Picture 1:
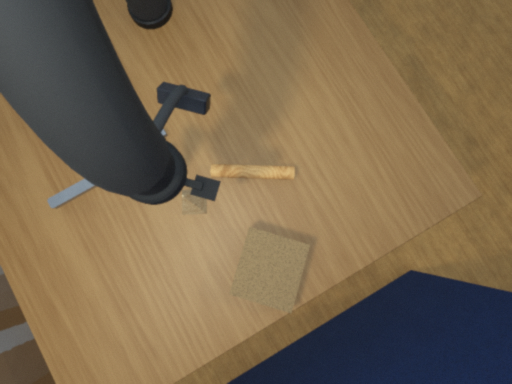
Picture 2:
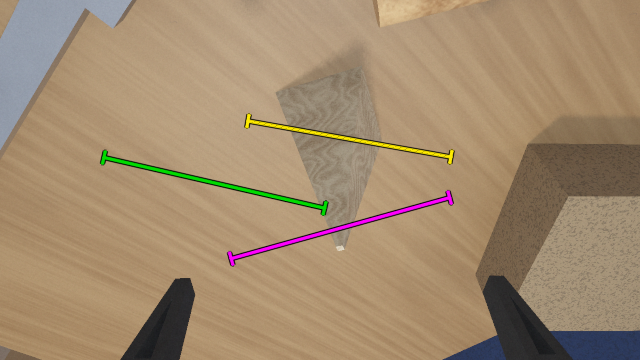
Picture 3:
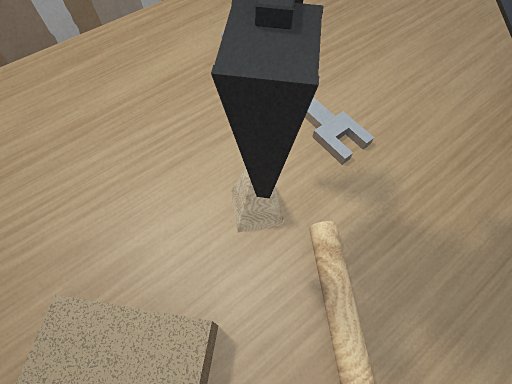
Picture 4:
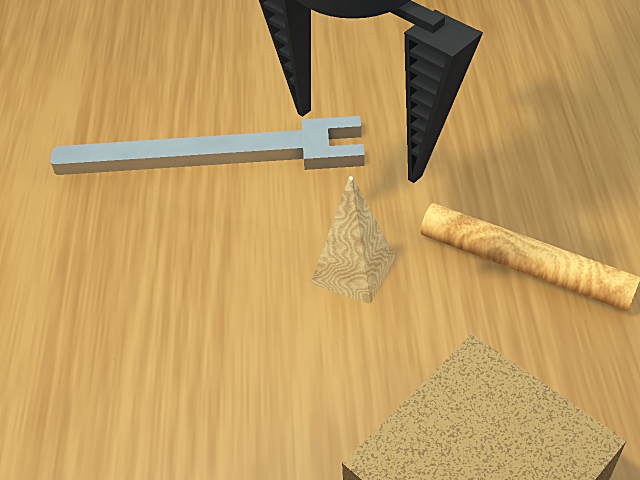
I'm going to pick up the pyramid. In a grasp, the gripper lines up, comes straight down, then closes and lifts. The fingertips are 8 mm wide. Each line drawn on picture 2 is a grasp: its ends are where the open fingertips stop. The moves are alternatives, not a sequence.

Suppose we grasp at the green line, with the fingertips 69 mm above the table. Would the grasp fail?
Yes.

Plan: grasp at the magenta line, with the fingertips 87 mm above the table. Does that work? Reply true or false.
true
